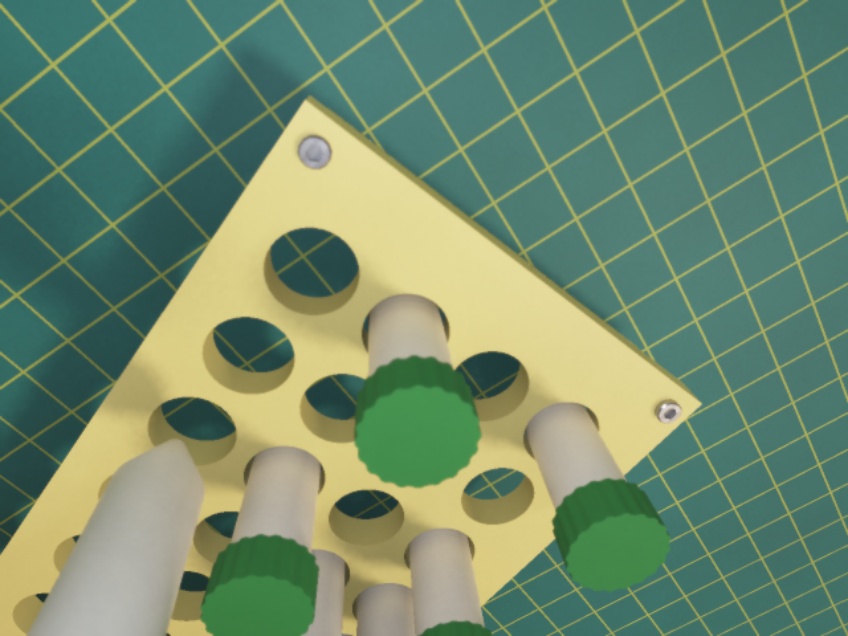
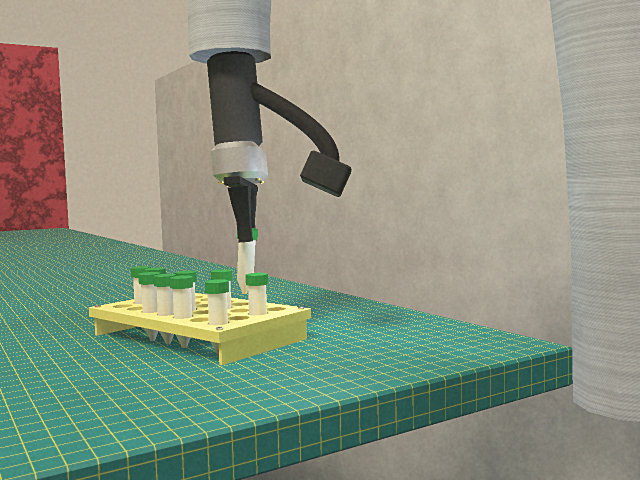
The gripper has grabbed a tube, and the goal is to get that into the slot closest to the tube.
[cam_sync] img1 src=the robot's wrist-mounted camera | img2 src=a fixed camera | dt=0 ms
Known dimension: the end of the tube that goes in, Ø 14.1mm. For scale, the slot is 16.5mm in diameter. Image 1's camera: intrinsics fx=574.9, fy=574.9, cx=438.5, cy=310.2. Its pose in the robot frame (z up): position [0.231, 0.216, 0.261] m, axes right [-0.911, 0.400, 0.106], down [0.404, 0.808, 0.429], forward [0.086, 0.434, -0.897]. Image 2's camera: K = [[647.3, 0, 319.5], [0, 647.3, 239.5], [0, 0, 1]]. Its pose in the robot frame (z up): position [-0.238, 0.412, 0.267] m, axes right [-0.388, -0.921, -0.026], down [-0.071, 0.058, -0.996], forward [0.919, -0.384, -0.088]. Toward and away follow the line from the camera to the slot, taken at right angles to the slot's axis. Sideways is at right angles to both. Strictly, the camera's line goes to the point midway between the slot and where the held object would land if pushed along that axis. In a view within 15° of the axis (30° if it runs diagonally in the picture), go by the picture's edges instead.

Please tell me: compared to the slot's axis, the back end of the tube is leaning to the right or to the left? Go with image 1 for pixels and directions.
right
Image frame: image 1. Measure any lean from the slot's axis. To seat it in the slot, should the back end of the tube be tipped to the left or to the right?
left
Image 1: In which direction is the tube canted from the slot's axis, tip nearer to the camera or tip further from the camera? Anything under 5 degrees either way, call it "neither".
further
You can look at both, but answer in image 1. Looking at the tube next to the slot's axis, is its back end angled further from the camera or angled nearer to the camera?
nearer
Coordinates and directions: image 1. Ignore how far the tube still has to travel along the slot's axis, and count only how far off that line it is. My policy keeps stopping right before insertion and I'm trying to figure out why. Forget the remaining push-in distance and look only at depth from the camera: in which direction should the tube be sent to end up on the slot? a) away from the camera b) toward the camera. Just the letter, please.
a
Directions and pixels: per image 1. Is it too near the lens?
Yes
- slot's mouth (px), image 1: [192, 432]
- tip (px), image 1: [175, 447]
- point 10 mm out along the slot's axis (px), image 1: [177, 466]
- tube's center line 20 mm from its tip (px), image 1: [144, 523]
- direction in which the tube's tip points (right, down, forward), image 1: [-0.20, -0.34, 0.92]
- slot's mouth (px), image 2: [240, 304]
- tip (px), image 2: [244, 293]
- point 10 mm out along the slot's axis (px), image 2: [240, 292]
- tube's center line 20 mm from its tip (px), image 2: [245, 270]
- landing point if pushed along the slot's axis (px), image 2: [245, 303]
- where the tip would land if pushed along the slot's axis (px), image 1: [189, 417]
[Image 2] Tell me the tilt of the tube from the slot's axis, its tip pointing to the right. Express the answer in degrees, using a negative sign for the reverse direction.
-5
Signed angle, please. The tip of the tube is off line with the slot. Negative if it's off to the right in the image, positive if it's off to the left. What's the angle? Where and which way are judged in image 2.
5°
